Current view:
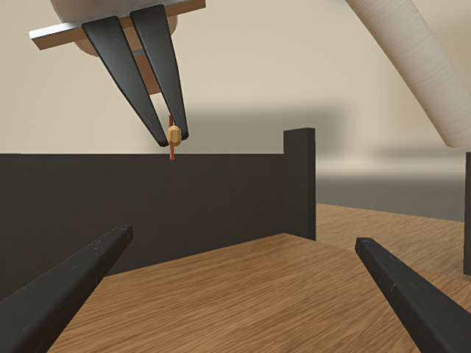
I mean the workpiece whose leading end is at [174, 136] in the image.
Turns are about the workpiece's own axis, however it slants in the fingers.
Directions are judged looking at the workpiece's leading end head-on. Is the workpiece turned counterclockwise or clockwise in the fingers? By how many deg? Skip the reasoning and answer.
Clockwise, 19°
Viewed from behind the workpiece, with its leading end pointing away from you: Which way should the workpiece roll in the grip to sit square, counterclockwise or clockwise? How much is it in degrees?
Clockwise, 19°
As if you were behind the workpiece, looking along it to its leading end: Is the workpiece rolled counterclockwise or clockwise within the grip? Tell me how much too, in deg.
Counterclockwise, 19°
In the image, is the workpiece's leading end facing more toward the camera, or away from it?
Toward
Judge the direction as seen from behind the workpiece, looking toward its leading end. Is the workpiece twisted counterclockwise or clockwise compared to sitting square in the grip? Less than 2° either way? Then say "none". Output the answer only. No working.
Counterclockwise
